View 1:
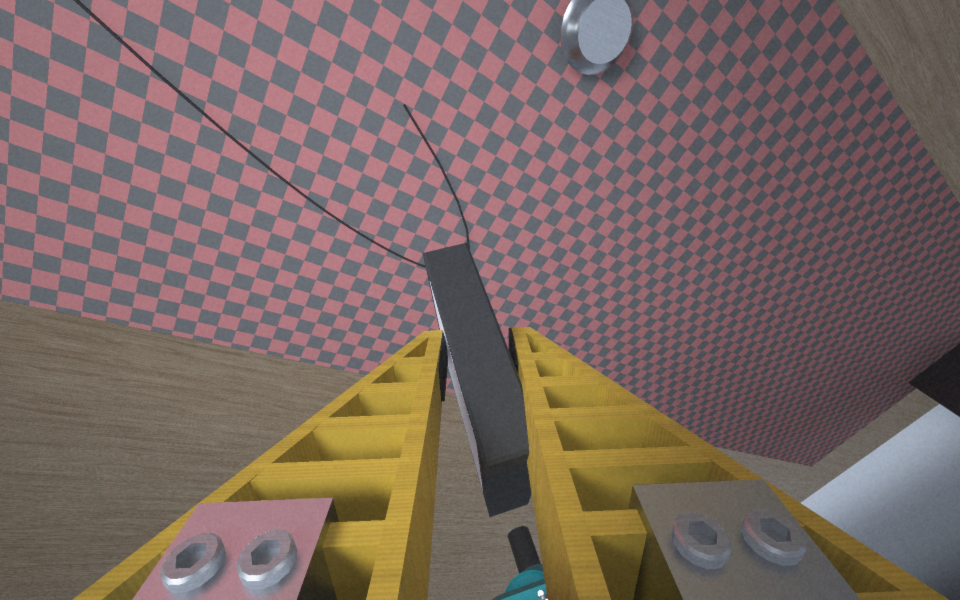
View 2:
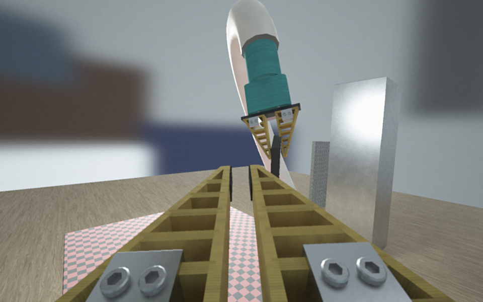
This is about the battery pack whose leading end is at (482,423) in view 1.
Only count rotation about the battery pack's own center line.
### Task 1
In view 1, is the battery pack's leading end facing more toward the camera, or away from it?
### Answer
away
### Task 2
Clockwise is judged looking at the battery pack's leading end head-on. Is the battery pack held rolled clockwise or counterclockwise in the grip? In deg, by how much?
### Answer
14 degrees clockwise
